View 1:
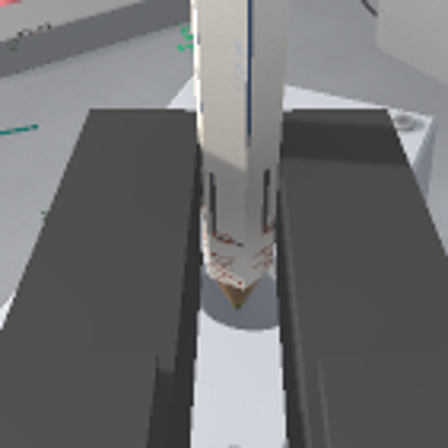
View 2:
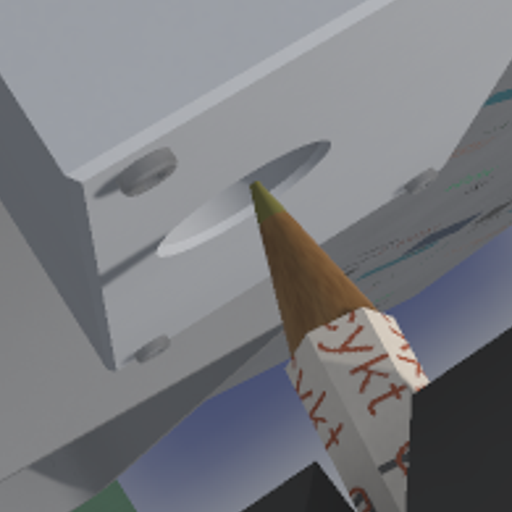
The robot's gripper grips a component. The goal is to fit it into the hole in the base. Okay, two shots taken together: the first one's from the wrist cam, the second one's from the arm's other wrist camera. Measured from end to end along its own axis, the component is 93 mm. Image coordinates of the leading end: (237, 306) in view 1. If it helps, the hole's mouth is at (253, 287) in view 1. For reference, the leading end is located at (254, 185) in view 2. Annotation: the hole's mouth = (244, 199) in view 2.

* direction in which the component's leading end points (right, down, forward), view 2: [-0.46, -0.75, 0.48]
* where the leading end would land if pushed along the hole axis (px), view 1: (237, 308)
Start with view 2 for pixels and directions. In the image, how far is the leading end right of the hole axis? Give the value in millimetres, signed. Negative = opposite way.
1.4
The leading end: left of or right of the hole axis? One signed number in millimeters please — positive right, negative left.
1.4
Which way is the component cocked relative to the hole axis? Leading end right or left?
right
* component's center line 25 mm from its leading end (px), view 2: (378, 415)
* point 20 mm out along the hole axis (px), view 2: (363, 380)
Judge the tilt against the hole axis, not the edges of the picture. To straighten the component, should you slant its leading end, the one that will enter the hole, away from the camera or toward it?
toward
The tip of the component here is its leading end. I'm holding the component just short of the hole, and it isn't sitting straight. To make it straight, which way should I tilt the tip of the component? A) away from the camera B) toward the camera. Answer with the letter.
B
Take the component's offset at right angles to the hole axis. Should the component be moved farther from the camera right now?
Yes
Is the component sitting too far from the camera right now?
No
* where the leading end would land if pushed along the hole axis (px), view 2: (252, 182)
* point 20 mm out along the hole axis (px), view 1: (255, 189)
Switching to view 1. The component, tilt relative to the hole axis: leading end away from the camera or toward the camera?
away
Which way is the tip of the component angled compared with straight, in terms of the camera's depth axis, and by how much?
Away from the camera, 21°
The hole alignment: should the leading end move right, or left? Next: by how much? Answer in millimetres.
right, 2.5 mm
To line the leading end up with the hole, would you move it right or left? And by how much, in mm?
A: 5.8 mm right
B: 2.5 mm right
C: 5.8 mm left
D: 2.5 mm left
B
